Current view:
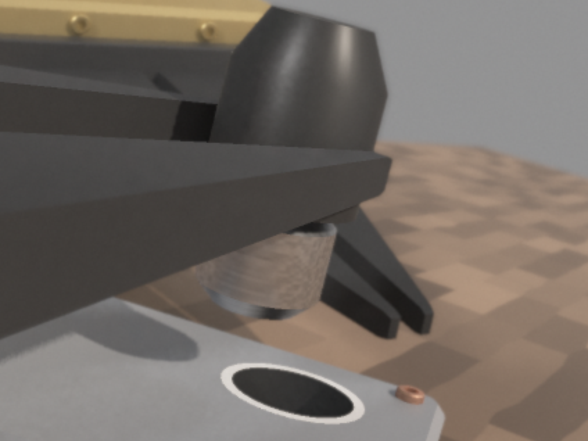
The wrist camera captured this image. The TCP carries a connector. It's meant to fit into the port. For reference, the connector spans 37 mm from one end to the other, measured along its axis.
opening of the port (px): (293, 391)
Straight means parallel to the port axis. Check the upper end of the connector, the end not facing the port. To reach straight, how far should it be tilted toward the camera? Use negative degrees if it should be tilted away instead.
-3°
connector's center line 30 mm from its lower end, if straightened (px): (314, 73)
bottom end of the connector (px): (252, 303)
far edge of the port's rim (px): (296, 372)
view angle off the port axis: 71°
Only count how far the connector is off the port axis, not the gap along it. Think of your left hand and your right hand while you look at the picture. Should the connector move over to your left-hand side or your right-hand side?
It should move over to the right-hand side.
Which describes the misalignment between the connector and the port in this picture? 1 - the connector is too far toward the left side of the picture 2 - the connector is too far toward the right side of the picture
1
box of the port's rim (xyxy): [231, 367, 354, 418]
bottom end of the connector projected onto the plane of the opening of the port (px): (232, 381)
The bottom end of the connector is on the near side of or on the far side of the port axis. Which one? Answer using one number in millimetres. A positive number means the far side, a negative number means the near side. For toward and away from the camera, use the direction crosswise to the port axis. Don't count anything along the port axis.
-1.8
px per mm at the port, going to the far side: 2.5
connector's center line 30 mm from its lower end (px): (310, 73)
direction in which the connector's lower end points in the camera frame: [-0.25, 0.96, 0.14]
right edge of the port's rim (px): (354, 407)
